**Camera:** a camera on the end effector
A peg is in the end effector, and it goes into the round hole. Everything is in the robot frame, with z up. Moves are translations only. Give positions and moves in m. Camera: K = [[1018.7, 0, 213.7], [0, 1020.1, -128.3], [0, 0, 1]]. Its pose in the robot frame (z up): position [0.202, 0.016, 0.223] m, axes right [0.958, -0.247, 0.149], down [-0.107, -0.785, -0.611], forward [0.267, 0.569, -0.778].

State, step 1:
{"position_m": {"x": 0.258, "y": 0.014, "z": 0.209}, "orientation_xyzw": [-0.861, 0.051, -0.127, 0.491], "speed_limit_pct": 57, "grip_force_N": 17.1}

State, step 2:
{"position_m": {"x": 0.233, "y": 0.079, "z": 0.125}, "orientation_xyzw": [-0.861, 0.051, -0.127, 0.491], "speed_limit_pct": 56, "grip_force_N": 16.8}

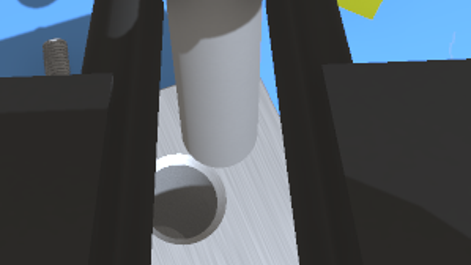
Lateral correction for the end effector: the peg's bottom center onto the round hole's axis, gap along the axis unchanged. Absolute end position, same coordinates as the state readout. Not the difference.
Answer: {"x": 0.231, "y": 0.080, "z": 0.125}
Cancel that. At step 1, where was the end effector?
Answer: {"x": 0.258, "y": 0.014, "z": 0.209}
